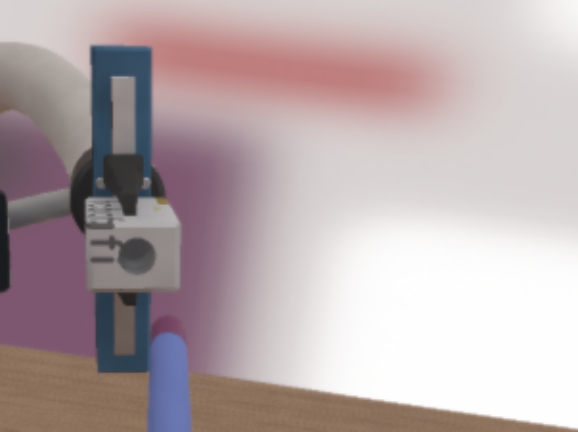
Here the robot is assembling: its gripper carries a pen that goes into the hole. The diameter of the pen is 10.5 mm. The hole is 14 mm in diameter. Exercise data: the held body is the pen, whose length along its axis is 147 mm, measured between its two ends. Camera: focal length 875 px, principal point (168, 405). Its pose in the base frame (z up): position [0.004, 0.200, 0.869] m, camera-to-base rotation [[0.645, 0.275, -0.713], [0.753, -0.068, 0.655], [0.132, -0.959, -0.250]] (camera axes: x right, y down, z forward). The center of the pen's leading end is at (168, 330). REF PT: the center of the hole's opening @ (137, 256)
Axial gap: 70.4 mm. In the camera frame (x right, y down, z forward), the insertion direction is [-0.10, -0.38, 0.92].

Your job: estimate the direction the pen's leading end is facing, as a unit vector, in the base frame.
[-0.76, 0.61, 0.20]
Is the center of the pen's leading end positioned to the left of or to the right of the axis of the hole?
right
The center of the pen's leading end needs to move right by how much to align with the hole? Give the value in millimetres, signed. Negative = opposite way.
-4.8
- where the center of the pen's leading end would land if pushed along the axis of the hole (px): (150, 274)
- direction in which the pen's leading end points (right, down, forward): [-0.01, -0.44, 0.90]
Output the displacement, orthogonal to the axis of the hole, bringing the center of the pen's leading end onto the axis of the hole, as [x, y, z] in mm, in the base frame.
[-2.6, -5.2, 6.0]
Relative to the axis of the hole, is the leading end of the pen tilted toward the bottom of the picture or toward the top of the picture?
up
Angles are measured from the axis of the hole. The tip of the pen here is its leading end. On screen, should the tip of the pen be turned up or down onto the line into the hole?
down
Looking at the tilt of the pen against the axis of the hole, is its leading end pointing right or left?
right
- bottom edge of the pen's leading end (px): (168, 343)
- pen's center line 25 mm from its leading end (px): (168, 364)
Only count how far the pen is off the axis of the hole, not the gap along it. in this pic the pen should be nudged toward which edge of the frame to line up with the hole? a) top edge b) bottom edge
a
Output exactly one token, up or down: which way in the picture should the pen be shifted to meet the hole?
up
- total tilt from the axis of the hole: 7°
